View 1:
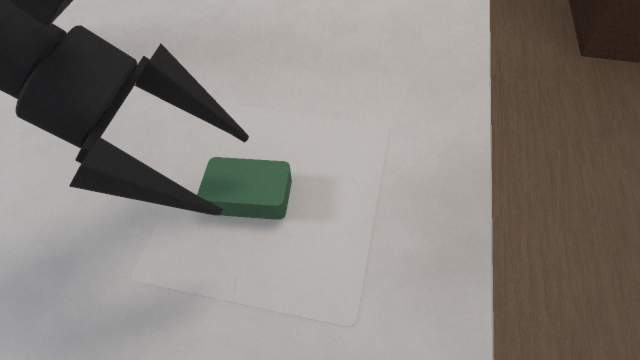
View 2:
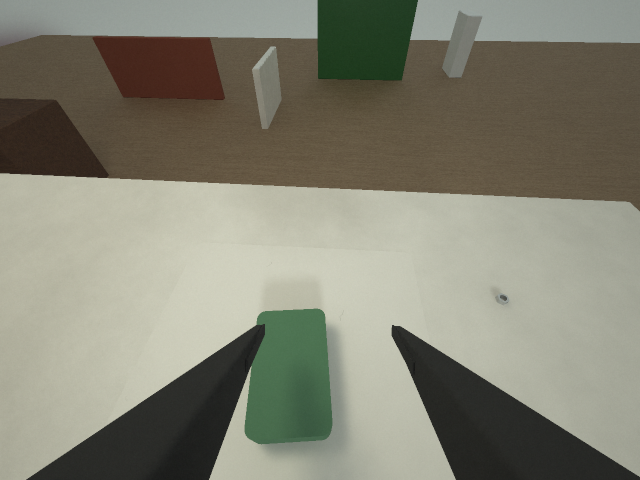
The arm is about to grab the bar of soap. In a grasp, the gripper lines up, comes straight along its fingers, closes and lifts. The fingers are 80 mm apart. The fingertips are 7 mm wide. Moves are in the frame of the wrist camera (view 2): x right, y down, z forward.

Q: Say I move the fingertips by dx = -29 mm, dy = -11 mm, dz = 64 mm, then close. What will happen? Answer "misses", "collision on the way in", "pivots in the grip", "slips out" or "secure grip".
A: misses

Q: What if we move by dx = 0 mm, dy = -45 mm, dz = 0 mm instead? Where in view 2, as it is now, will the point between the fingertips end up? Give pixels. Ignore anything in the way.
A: (328, 258)

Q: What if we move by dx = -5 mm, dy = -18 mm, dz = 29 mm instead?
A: (320, 291)

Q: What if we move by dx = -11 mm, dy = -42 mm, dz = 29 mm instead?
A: (312, 259)

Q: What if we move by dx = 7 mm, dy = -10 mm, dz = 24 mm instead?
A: (336, 304)
